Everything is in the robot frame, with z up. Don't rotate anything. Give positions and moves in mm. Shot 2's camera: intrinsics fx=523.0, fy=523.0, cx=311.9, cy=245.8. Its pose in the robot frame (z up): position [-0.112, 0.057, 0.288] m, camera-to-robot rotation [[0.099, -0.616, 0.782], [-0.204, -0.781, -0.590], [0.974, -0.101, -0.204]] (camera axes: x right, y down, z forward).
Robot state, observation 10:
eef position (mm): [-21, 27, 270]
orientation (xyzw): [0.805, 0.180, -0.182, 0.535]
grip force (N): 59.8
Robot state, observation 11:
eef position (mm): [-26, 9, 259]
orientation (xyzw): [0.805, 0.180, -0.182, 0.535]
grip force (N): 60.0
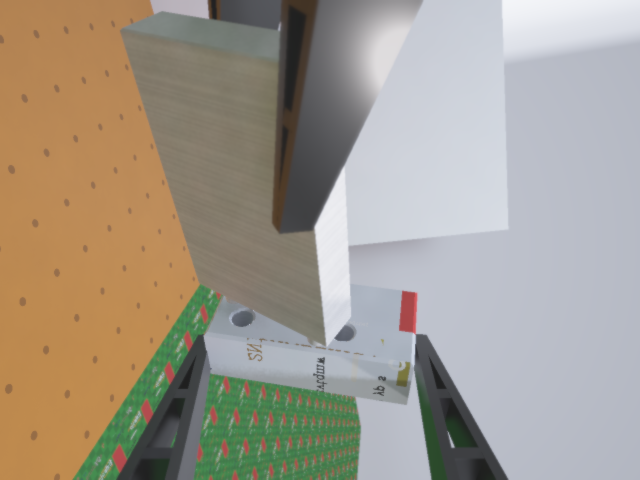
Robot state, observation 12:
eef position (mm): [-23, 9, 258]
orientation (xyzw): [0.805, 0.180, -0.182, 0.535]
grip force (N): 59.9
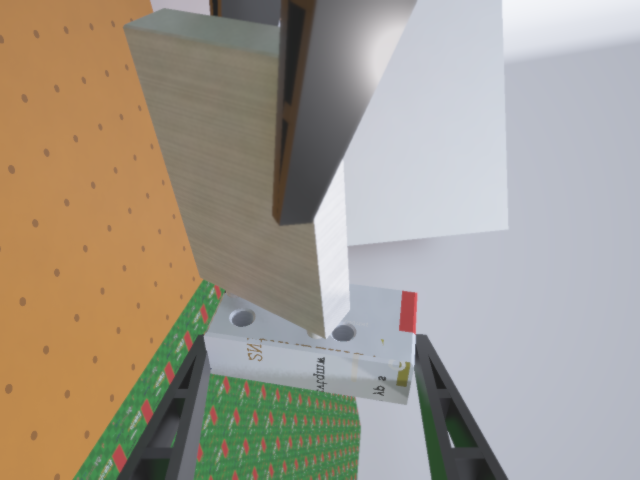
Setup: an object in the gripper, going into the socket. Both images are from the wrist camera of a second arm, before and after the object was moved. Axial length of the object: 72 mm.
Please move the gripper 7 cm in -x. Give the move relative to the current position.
[-70, 0, 0]
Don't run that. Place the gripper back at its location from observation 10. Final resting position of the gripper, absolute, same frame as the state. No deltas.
[-21, 27, 270]
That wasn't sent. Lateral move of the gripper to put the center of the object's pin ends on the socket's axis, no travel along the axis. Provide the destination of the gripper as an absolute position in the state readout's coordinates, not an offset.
[-25, 8, 263]
